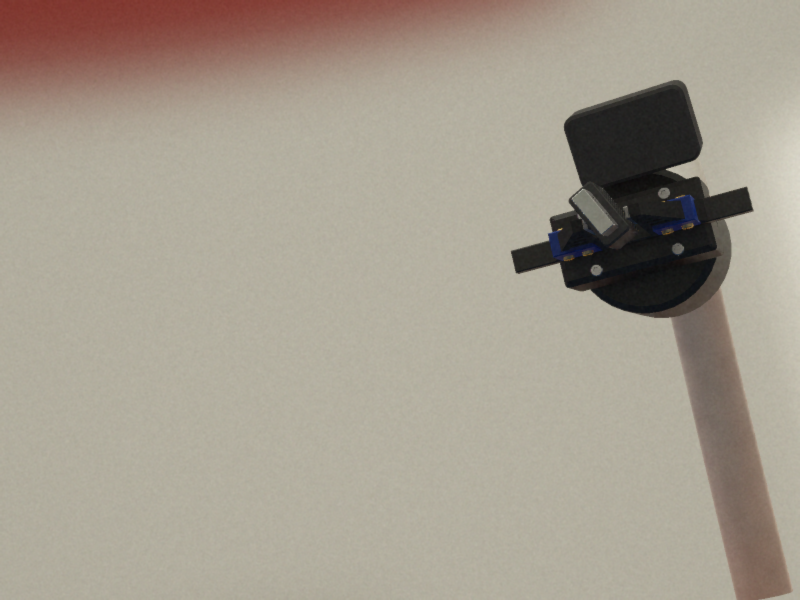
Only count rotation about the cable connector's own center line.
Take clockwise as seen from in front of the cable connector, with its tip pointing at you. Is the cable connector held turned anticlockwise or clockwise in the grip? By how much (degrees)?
anticlockwise, 26 deg

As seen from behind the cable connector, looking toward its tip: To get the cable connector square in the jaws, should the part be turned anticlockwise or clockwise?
anticlockwise
